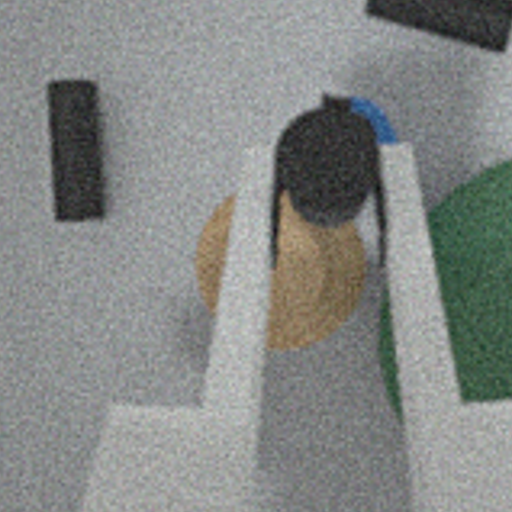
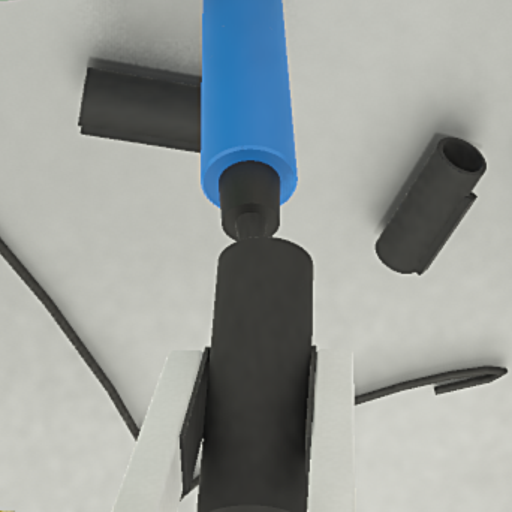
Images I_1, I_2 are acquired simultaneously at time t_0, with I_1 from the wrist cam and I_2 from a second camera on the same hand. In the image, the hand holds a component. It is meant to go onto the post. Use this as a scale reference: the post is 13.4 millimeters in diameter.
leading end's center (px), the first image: [328, 187]
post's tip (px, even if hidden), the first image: [345, 134]
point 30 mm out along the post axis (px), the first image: [335, 129]
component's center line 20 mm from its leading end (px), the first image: [327, 178]
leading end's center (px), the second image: [265, 263]
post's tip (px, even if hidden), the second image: [252, 252]
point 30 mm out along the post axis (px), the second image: [256, 376]
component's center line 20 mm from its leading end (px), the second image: [260, 359]
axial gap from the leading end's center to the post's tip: 14 mm
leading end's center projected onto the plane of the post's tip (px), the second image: [263, 210]
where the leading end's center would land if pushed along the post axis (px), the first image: [333, 186]

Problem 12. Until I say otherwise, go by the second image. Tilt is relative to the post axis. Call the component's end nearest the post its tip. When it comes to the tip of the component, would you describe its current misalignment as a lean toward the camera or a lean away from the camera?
Toward

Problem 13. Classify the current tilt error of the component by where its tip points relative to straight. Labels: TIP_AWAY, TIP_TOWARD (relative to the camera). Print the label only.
TIP_TOWARD

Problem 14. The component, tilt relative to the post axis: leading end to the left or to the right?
right

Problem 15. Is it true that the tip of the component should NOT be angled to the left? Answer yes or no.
no

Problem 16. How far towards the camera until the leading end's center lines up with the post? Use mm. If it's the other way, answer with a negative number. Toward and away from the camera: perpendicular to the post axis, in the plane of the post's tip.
-12

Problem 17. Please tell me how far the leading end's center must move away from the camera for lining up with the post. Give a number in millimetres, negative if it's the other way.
12

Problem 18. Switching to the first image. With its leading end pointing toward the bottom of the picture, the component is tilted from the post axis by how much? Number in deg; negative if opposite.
7

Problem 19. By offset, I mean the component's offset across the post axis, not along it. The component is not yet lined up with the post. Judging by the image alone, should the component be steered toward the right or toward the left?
Toward the right

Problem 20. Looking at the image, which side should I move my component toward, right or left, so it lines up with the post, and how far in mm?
Right, 3 mm
